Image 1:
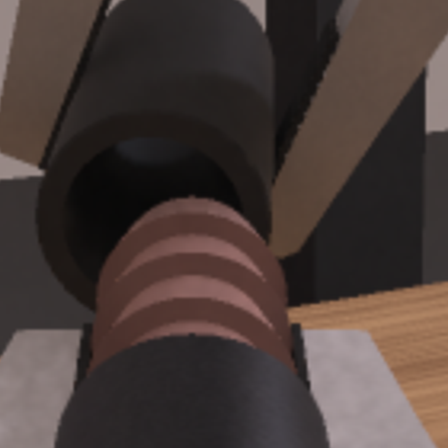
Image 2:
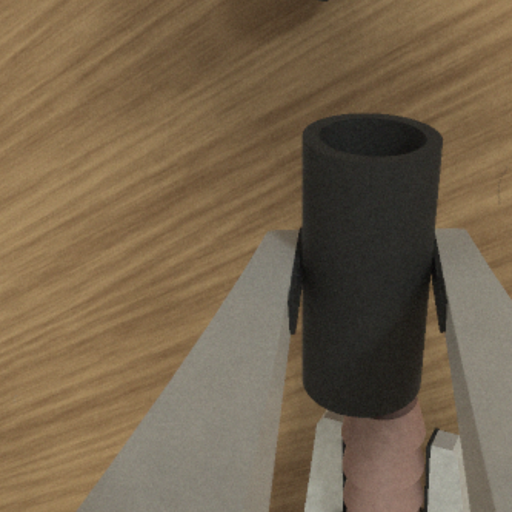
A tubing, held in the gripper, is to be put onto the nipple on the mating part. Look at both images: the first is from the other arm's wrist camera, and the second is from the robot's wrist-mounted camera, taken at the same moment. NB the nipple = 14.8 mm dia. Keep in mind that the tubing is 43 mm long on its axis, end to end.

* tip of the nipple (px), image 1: [192, 263]
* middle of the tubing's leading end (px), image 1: [153, 224]
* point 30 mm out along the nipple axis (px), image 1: [192, 138]
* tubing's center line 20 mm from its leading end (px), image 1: [168, 143]
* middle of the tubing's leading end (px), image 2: [361, 379]
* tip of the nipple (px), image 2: [383, 397]
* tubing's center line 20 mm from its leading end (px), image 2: [366, 275]
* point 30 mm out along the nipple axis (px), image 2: [383, 239]
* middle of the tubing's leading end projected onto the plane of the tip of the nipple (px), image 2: [362, 399]
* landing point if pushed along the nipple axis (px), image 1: [152, 244]
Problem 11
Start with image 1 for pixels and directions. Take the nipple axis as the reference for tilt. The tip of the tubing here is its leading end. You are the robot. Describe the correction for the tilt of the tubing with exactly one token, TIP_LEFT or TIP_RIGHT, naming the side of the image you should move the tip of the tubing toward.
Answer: TIP_RIGHT
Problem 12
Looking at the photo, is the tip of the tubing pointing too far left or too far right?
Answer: It's pointing too far left.
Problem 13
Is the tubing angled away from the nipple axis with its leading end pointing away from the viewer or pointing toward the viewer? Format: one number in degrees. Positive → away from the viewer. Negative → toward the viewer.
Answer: 0
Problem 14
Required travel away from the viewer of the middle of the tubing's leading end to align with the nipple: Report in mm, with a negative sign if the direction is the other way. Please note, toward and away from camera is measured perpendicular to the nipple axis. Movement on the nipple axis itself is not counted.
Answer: 2
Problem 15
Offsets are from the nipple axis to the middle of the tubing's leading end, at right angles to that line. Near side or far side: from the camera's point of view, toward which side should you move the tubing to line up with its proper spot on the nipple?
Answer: Far side
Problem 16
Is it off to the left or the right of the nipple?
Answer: left
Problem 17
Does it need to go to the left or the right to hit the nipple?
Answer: right
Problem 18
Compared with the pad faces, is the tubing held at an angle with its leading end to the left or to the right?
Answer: left
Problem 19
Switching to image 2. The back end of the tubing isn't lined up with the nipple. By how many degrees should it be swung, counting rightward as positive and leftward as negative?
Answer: -3°
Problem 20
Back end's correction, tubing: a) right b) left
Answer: b
